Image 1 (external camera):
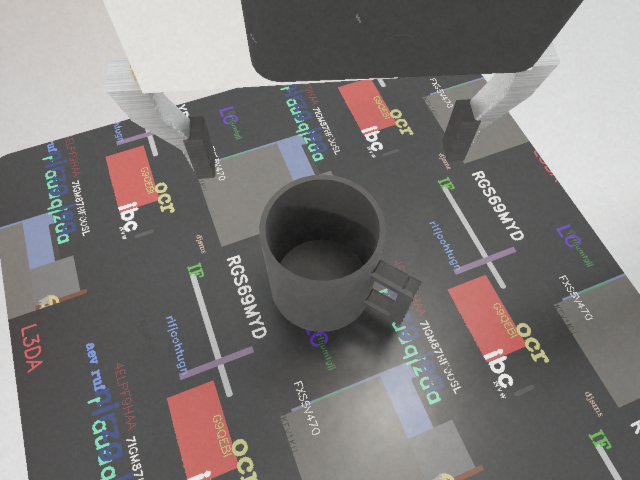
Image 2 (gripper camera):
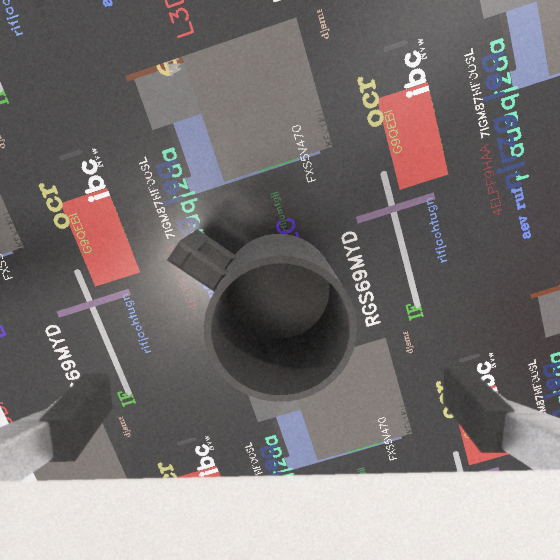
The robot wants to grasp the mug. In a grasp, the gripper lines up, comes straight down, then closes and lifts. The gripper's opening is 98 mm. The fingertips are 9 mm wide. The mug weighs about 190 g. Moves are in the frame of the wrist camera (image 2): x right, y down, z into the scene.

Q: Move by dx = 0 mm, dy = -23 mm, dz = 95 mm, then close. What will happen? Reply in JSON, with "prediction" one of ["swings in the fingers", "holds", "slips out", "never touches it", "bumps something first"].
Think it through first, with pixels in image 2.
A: Open fingertips: [182, 298] and [375, 295]
Their height above the table: 70 mm
Way in: clear.
The fingers overlap it by 16 mm from their tips.
Width at the pads: 70 mm
Once gripped, the pads press on it about 10° from head-on.
Weight: about 190 g
Center of mass: [270, 298], 11 mm horizontally from the middle of where it's gripped
The pads can hold that.
Answer: {"prediction": "holds"}

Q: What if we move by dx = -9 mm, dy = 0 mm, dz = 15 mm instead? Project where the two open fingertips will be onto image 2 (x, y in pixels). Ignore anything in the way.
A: [101, 379] and [399, 374]

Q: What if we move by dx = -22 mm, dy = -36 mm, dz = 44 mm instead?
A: [95, 271] and [345, 266]

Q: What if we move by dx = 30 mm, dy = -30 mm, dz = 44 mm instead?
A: [229, 287] and [479, 283]

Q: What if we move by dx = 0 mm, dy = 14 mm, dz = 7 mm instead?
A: [120, 429] and [434, 423]

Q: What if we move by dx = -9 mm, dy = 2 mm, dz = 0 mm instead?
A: [81, 397] and [412, 390]

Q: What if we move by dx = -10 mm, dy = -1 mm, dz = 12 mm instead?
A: [95, 377] and [399, 371]

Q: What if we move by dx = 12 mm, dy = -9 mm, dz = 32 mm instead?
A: [177, 345] and [444, 341]
